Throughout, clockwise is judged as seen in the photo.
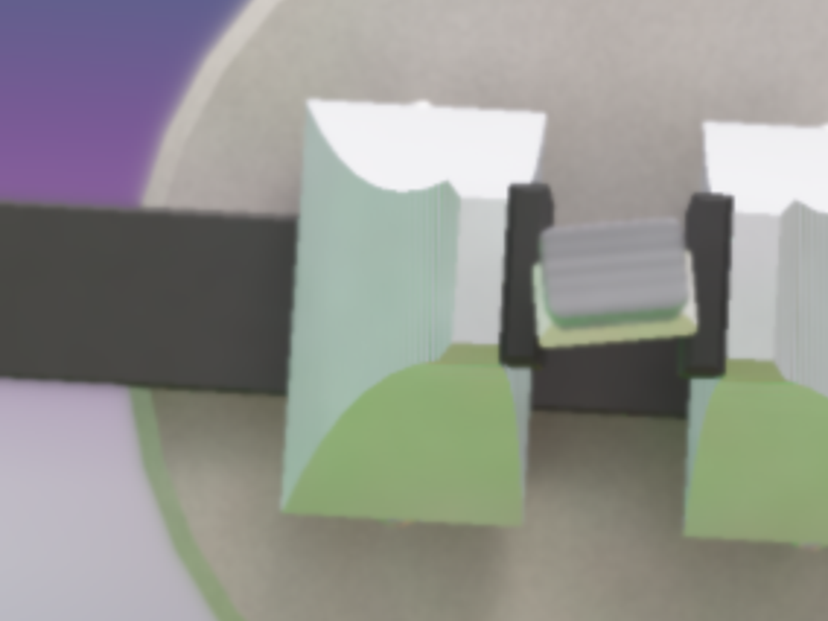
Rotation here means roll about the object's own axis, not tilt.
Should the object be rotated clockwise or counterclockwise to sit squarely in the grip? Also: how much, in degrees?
8° clockwise
